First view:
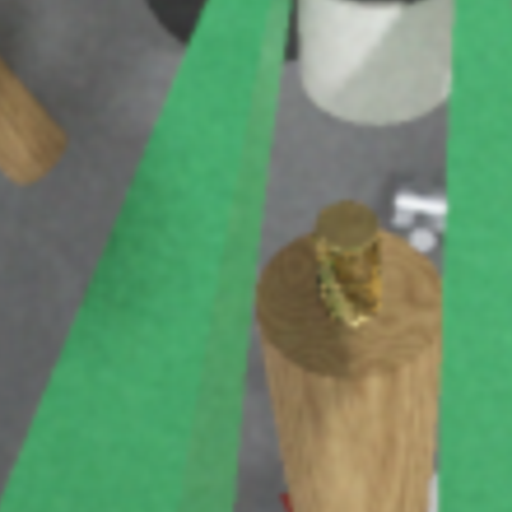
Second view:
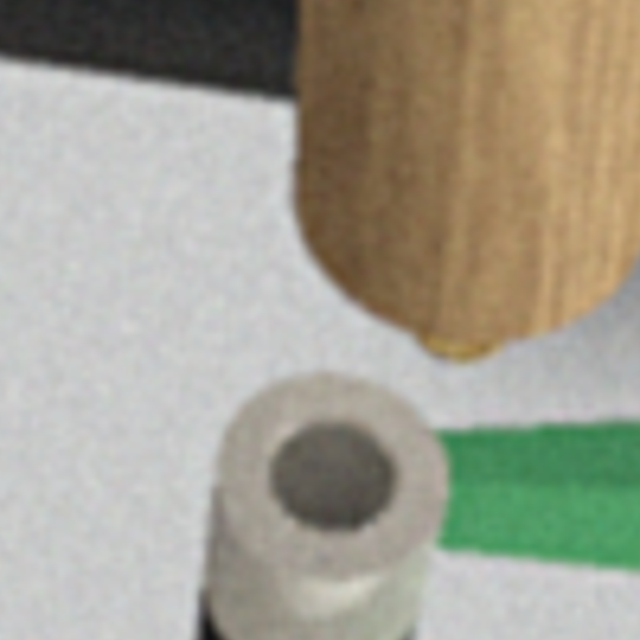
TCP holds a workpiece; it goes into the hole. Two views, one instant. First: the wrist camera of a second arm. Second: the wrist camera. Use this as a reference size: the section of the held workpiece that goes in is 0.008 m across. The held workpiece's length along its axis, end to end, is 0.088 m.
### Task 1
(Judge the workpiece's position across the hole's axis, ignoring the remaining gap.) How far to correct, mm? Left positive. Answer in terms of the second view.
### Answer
7 mm

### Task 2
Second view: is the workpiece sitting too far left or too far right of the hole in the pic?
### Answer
too far right

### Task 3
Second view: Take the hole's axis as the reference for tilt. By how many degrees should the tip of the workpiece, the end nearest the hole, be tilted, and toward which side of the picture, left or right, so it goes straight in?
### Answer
4° to the left

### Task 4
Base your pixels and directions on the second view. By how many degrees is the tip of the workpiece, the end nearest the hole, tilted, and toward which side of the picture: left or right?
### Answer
4° to the right

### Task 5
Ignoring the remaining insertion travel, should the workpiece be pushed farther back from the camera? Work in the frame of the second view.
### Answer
No.

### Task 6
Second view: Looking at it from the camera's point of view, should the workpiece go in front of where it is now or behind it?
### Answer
front
